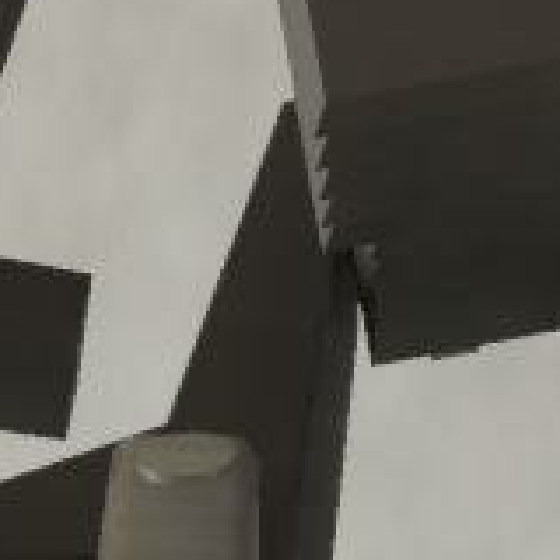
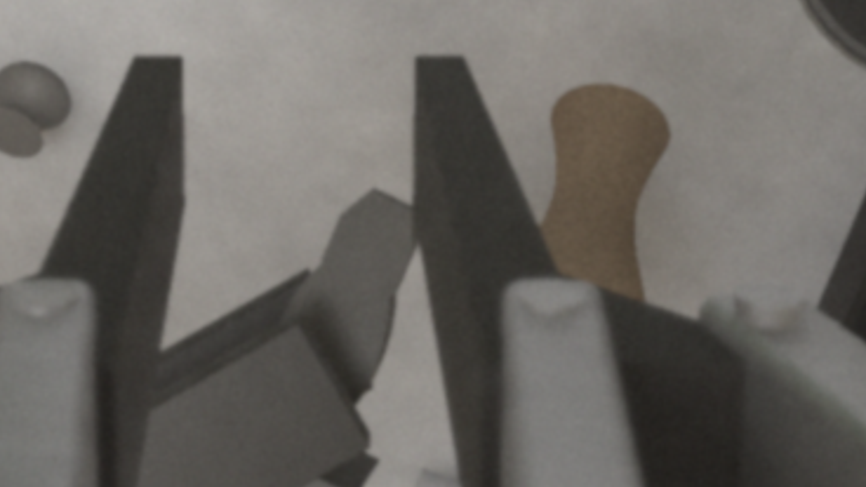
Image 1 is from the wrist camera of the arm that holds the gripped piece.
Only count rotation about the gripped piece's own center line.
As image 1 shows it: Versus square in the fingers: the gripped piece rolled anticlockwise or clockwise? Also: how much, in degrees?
anticlockwise, 11.4°
